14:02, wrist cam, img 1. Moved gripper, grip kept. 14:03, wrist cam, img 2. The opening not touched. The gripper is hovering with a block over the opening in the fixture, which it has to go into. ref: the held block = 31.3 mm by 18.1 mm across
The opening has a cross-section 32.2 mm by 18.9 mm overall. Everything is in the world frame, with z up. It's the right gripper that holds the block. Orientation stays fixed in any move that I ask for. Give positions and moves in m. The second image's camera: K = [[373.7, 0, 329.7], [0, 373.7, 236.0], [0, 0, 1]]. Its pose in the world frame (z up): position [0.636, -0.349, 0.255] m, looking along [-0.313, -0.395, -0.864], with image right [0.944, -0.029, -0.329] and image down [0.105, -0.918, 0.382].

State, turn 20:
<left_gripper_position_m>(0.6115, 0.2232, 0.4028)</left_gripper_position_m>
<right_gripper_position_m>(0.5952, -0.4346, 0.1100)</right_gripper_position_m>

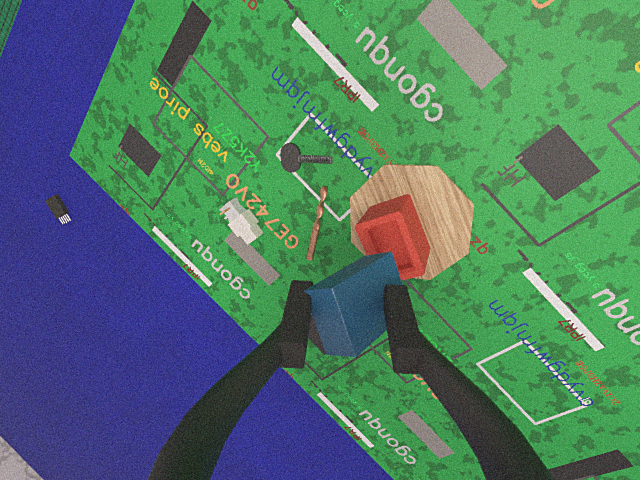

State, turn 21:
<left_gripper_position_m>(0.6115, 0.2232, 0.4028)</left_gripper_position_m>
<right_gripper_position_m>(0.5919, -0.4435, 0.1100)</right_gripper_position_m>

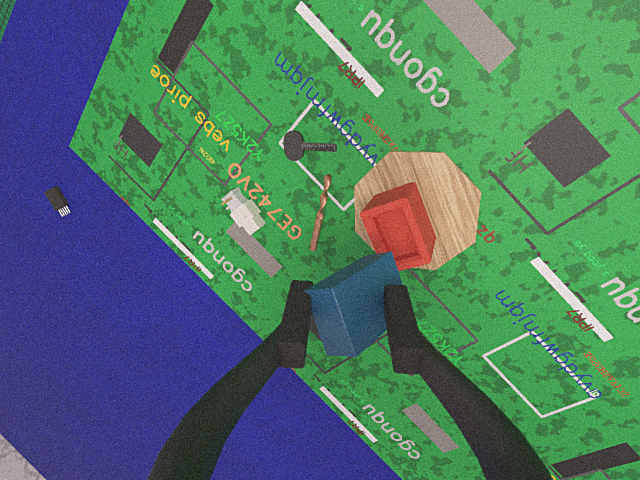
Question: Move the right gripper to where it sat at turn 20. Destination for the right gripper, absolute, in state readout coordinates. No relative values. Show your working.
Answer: Now at (0.5919, -0.4435, 0.1100)
Move by (0.0033, 0.0089, 0.0000)
x: 0.5919 + 0.0033 = 0.5952
y: -0.4435 + 0.0089 = -0.4346
z: 0.1100 + 0.0000 = 0.1100
Final answer: (0.5952, -0.4346, 0.1100)
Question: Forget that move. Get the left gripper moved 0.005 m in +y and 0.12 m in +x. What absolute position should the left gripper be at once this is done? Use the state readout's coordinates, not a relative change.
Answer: (0.7315, 0.2282, 0.4028)
